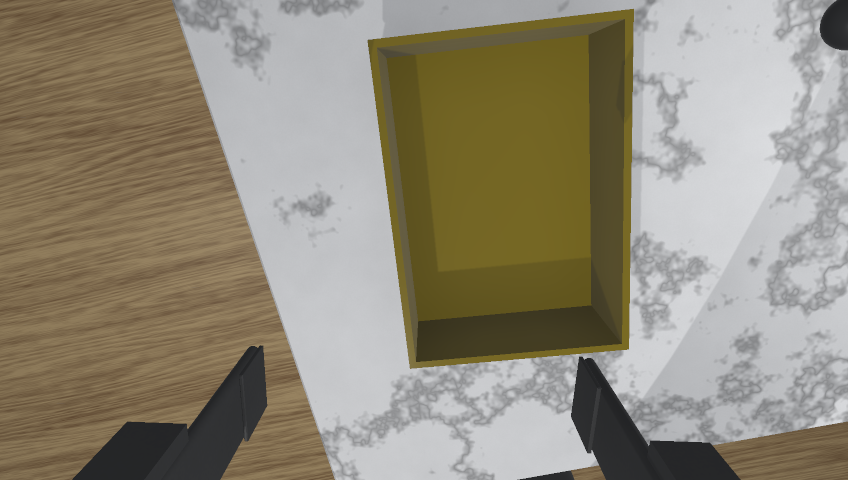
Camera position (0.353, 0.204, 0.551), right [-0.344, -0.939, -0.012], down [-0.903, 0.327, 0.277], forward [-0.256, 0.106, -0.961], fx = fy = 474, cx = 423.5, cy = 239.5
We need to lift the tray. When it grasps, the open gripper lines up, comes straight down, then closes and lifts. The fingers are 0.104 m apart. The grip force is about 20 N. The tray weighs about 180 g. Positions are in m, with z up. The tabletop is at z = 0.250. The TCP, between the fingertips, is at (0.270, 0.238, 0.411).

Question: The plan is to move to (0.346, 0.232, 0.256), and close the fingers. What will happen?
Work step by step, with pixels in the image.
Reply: Open fingertips: (305, 128) and (477, 134)
Their height above the table: 0.006 m
Way in: clear.
The fingers overlap it by 0.050 m from their tips.
Width at the pads: 0.006 m
Once gripped, the pads press on it head-on.
Weight: about 180 g
Center of mass: (499, 195), 0.075 m horizontally from the middle of where it's gripped
The pads can hold that.
Answer: It's held firmly, and lifts cleanly.
